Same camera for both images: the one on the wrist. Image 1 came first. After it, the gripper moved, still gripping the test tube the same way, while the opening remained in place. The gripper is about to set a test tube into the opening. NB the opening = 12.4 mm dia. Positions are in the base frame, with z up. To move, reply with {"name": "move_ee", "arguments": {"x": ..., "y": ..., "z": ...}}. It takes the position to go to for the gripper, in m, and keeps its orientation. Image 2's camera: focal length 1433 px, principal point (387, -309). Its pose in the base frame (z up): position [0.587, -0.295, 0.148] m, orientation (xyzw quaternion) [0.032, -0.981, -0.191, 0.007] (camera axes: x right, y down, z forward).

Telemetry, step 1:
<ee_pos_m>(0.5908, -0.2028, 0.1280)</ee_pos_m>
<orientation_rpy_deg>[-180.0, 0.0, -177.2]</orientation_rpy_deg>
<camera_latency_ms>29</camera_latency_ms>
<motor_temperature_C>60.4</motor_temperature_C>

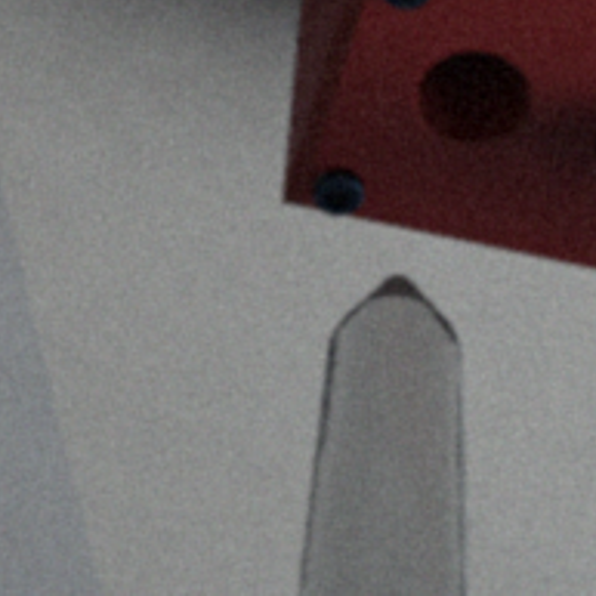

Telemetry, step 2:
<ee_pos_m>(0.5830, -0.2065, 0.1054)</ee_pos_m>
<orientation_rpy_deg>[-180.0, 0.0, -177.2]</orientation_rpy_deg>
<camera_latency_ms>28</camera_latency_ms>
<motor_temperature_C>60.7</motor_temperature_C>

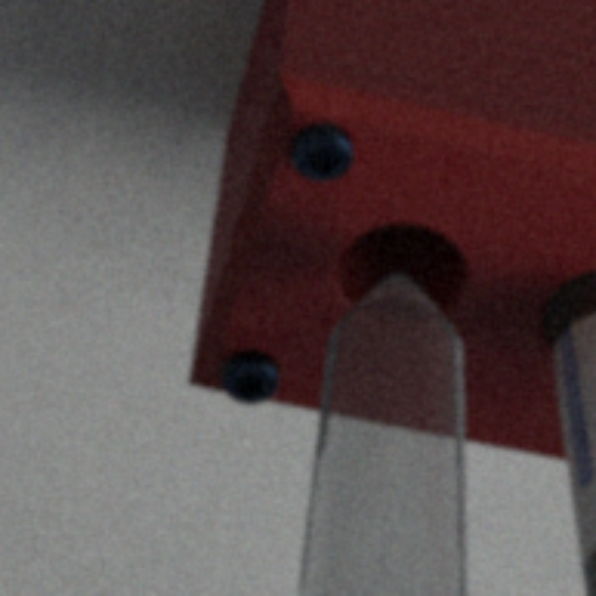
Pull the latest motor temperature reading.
60.7 C

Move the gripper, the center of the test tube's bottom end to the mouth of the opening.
{"name": "move_ee", "arguments": {"x": 0.5824, "y": -0.2030, "z": 0.1004}}

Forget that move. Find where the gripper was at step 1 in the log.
(0.5908, -0.2028, 0.1280)
